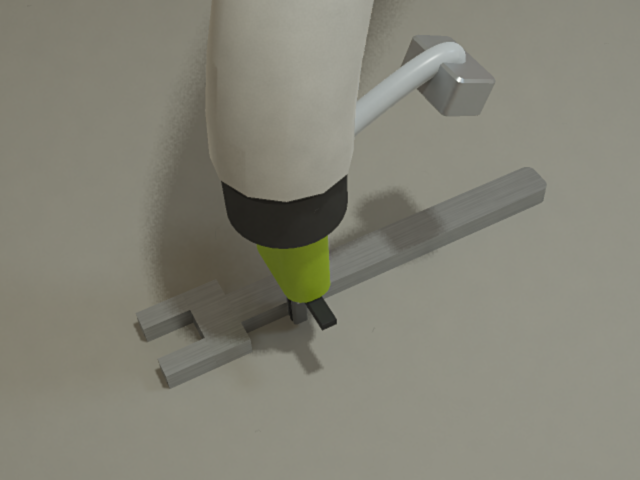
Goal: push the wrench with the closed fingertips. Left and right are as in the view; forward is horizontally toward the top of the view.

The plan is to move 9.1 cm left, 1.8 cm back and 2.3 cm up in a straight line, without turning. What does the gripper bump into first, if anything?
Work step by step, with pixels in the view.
Path of the gripper's tip: (298, 316) to (146, 322)
Height above the table: 0.6 cm to 2.9 cm
After 1.0 cm, a finger hits the wrench at (282, 303).
Answer: The wrench
